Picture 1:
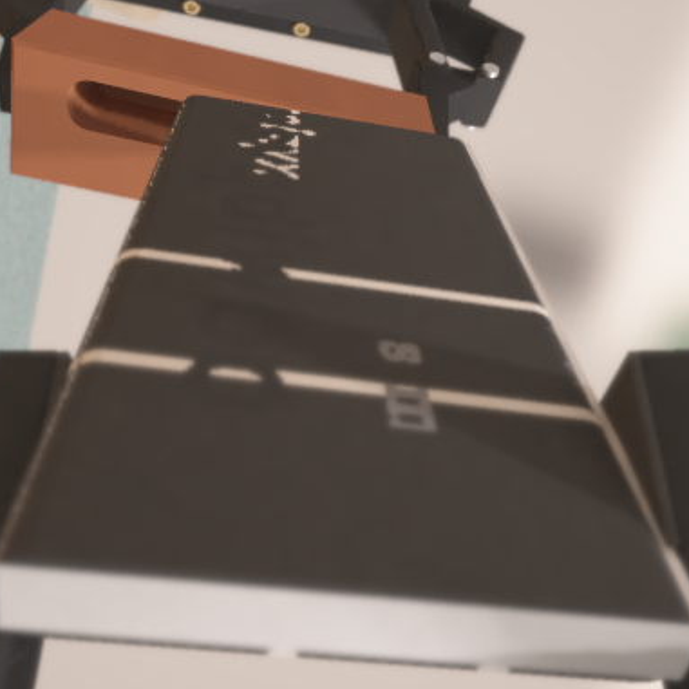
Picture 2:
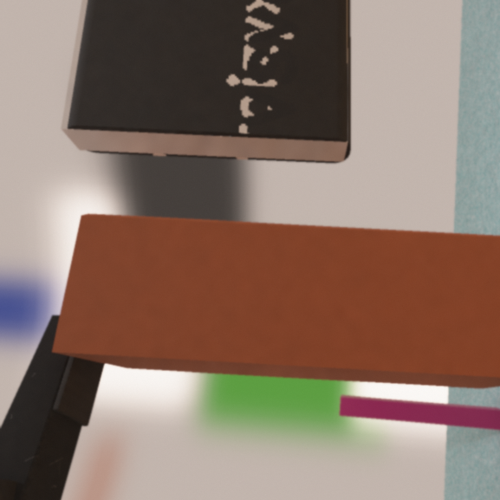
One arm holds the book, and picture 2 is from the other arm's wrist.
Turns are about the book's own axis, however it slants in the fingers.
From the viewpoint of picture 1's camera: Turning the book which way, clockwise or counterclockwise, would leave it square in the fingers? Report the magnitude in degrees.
counterclockwise, 10°

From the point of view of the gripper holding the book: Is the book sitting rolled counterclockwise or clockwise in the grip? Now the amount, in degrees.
clockwise, 10°
